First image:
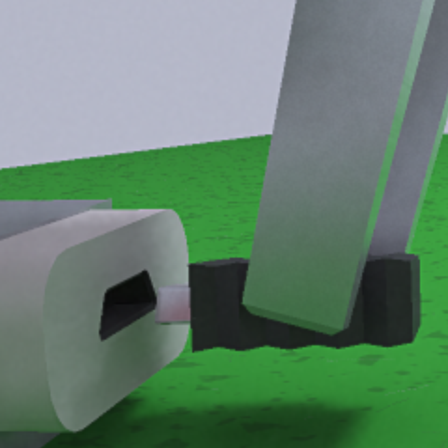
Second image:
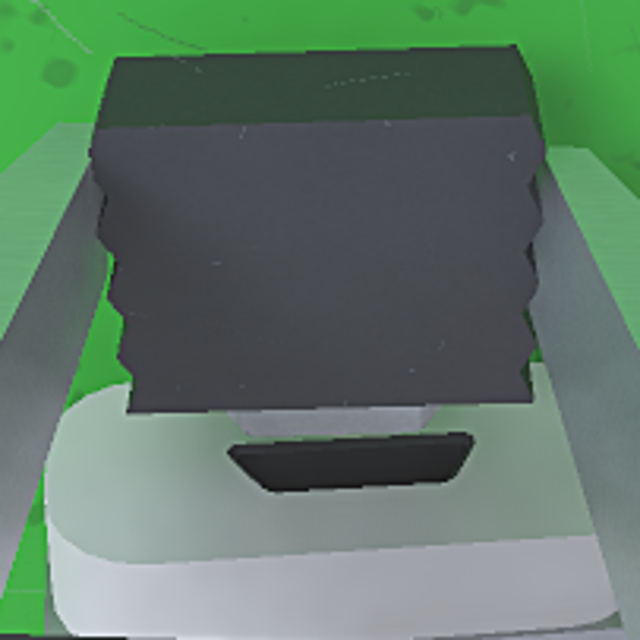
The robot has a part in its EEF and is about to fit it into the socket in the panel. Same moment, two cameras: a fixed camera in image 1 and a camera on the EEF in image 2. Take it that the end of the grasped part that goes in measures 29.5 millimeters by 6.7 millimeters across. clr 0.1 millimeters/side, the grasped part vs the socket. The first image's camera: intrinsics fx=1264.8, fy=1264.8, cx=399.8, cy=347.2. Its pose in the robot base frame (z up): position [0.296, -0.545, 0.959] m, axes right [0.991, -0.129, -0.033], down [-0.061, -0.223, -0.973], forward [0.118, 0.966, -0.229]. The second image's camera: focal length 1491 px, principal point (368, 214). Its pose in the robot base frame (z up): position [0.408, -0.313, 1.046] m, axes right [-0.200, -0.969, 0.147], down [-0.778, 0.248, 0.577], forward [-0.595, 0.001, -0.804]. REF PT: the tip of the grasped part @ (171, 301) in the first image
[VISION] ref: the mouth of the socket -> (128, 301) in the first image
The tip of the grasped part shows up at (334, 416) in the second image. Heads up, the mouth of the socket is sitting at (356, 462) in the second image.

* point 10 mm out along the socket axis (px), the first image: (179, 301)
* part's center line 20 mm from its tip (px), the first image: (275, 298)
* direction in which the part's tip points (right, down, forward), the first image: [-1.00, 0.02, 0.05]
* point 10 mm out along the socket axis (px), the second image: (361, 402)
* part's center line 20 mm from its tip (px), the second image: (326, 288)
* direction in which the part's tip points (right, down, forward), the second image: [0.03, 0.81, 0.59]
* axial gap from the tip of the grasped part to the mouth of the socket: 7.4 mm
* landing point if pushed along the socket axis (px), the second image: (330, 460)
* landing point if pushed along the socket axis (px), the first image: (134, 301)

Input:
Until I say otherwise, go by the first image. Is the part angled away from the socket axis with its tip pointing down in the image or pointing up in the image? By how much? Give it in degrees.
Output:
1° down

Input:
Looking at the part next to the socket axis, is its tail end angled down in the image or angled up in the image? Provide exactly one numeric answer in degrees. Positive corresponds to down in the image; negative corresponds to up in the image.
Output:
-1

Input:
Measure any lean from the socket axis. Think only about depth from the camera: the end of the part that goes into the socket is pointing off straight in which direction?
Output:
Toward the camera

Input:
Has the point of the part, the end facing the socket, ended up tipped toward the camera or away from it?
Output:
Toward the camera

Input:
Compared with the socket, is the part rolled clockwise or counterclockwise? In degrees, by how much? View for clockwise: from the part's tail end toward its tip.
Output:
8° clockwise

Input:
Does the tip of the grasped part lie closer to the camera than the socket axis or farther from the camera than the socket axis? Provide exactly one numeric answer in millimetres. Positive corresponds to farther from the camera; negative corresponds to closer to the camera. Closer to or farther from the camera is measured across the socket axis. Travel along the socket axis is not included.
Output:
3.2

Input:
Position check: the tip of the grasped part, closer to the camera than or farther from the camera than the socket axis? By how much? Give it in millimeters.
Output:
3.2 mm farther
